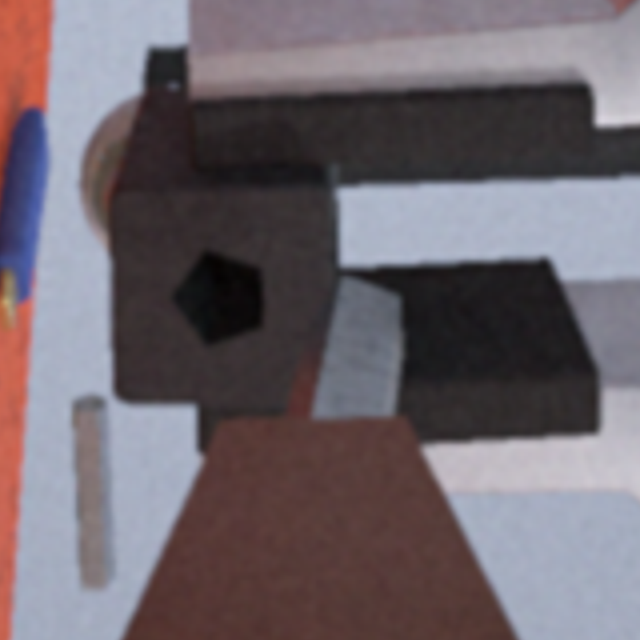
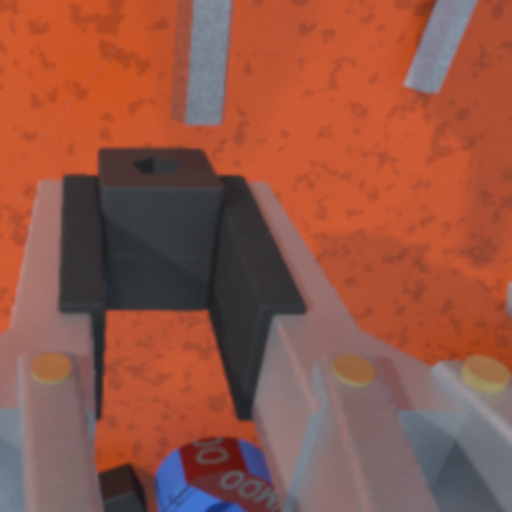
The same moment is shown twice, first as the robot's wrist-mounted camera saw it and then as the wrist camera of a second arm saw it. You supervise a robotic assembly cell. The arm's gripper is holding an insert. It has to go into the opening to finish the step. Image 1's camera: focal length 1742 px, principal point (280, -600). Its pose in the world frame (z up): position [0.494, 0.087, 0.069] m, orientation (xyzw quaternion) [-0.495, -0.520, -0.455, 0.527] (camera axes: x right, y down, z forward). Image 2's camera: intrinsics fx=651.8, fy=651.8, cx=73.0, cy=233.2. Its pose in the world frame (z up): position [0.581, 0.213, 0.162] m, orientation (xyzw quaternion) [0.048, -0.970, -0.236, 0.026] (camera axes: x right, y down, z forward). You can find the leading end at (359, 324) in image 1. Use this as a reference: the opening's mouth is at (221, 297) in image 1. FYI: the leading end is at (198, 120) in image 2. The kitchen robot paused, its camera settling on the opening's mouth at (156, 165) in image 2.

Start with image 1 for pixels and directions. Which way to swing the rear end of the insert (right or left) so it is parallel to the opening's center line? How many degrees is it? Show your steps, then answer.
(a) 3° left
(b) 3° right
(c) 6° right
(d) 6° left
Leading end at (359, 324)
10 mm back along its center line: (346, 392)
If it were straight, that would be at (359, 392)
The difference has a component of 12.4 px left
At about 12.87 px/mm, that's 12.4 / 12.87 = 1.0 mm
Its rear end leans asin(1.0 / 10) = 6° that way, so its leading end points right
Answer: c
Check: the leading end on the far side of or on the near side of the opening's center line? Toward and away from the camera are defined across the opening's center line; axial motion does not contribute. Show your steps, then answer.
Image 1: leading end at (359, 324), opening at (221, 297)
Image 2: leading end at (198, 120), opening at (156, 165)
Let g be the gap along the axis, d the offset away from image 1's camera, and s the offset to the right in image 1
s ≈ 12.2 mm
In image 1 it looks 0.0 mm out along the axis: 0.47 g + 0.88 d - 0.06 s = 0.0
In image 2 it looks 7.1 mm out along the axis: 0.94 g - 0.01 d - 0.34 s = 7.1
Solving: g = 11.9 mm, d = -5.5 mm
Answer: Near side
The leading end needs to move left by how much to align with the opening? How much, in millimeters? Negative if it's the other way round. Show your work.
Leading end at (359, 324), opening at (221, 297)
Gap along the axis ≈ 12.0 mm
Pushed straight in, it lands at (360, 253)
Its miss has a component of 134.4 px right
Scale that way ≈ 11.03 px/mm
Offset = 134.4 / 11.03 = 12.2 mm
Answer: 12.2
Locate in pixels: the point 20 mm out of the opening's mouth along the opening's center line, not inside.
(200, 428)
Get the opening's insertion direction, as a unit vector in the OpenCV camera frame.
[0.05, 0.00, 1.00]
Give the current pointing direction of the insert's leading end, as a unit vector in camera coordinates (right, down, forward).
[0.15, -0.01, 0.99]
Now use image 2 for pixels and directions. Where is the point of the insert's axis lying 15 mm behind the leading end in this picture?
(206, 14)
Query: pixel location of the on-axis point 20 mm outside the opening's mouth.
(164, 49)
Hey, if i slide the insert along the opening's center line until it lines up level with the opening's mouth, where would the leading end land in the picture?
(191, 194)
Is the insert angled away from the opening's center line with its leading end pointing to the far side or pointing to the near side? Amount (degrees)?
Near side, 6°
